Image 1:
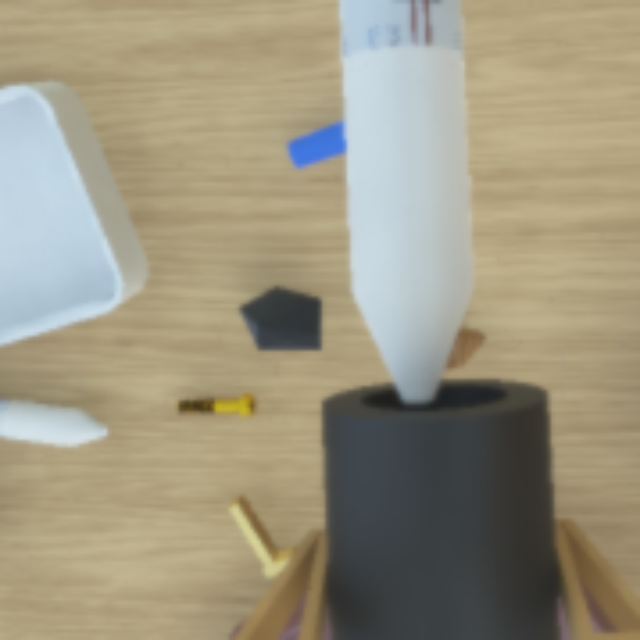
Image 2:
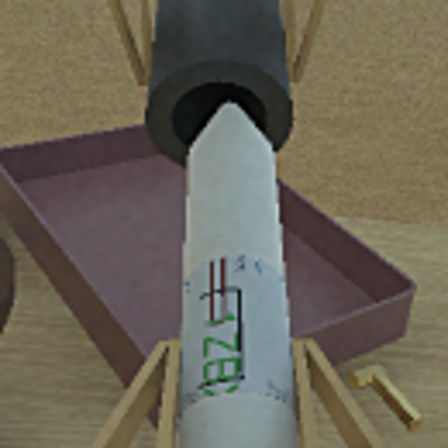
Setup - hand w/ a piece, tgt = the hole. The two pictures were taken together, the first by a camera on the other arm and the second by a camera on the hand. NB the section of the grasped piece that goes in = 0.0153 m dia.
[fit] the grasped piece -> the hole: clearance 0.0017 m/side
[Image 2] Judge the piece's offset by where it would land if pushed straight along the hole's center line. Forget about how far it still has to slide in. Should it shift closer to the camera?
No
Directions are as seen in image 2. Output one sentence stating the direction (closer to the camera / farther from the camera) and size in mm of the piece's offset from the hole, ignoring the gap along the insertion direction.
The piece is 2.6 mm closer to the camera.
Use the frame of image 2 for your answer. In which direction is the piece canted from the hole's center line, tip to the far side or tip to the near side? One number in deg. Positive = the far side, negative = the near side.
0
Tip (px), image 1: (418, 399)
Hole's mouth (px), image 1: (434, 396)
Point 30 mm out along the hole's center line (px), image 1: (424, 162)
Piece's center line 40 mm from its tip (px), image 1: (404, 81)
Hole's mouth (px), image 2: (219, 120)
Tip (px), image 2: (230, 110)
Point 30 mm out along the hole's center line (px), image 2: (220, 237)
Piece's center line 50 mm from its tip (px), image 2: (235, 333)
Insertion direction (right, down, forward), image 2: [-0.01, -0.59, 0.81]
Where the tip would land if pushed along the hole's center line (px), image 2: (230, 109)
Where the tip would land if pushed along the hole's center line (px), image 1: (418, 400)
